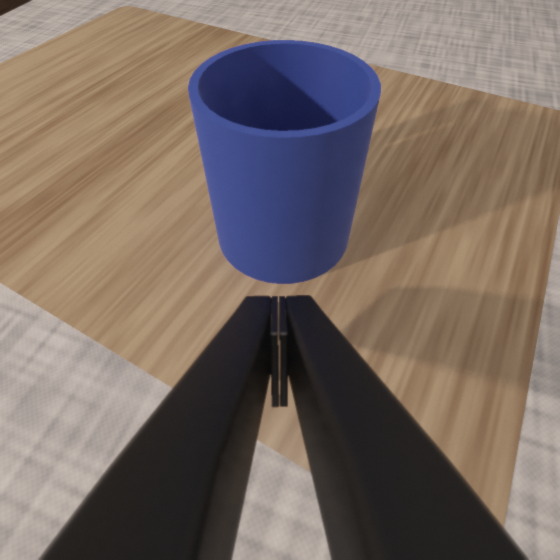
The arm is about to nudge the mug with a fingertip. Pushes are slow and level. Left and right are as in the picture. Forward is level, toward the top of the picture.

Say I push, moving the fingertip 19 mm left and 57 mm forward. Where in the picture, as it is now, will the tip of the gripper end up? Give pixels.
(236, 213)

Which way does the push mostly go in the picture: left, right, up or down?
up

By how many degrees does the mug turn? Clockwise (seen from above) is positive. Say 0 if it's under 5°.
18
